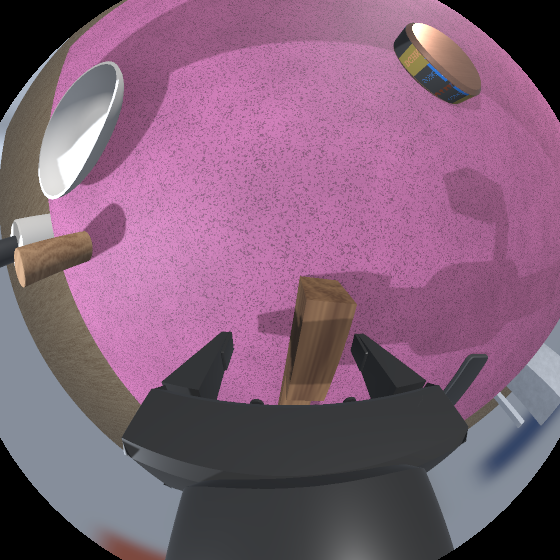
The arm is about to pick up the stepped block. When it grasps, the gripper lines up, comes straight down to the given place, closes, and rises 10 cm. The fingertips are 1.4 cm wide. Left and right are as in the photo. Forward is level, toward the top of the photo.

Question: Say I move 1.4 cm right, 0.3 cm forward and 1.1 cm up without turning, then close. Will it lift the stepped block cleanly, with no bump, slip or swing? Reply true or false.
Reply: true
